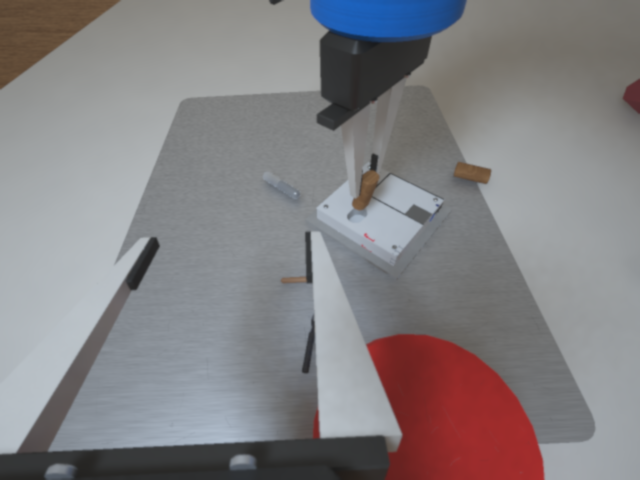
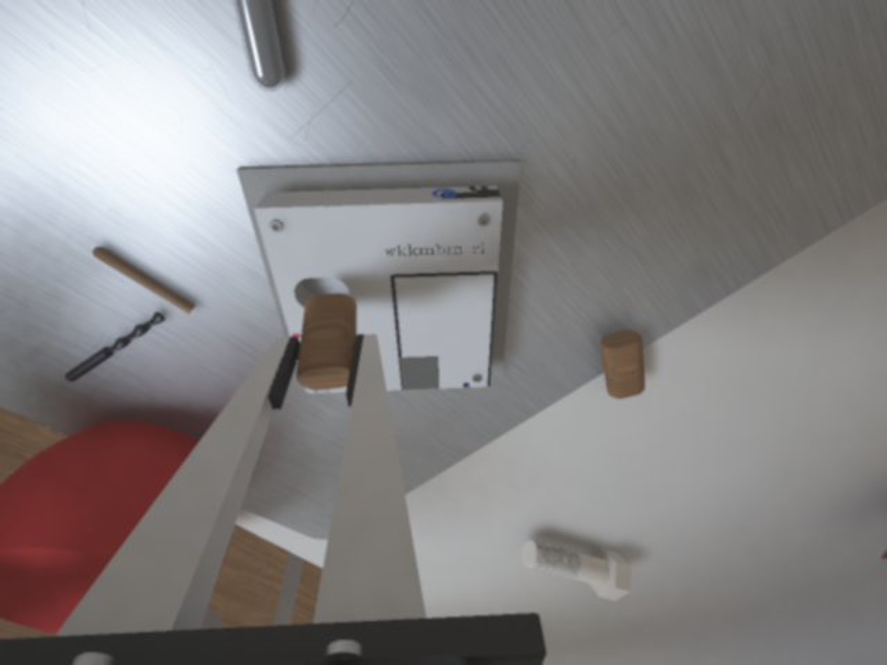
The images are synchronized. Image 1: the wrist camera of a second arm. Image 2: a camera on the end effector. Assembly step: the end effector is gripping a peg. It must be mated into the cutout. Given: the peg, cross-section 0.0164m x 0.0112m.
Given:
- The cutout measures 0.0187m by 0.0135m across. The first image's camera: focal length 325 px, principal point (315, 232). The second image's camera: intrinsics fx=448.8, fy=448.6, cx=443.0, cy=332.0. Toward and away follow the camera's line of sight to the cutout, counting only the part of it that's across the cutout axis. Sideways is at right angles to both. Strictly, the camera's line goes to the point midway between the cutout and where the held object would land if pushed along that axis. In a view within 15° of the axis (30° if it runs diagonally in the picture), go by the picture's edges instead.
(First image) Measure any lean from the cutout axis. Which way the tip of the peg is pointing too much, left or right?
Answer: It points too much to the left.
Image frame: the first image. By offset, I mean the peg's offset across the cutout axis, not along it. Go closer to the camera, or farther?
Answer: Closer.
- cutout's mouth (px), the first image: (357, 214)
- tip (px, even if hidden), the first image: (360, 204)
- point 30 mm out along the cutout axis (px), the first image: (359, 188)
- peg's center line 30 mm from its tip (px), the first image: (370, 176)
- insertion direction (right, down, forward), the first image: [0.04, 0.62, 0.79]
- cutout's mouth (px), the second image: (322, 294)
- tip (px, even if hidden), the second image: (331, 305)
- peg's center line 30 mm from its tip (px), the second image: (326, 377)
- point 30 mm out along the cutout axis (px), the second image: (303, 351)
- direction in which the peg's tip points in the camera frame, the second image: [-0.13, -0.71, 0.69]
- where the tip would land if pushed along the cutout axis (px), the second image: (335, 291)
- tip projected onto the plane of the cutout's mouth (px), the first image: (359, 211)
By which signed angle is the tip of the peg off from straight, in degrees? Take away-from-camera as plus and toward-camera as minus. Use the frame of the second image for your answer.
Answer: -6°
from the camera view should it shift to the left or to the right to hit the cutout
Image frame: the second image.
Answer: to the left
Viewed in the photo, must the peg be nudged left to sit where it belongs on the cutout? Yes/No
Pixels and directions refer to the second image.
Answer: Yes
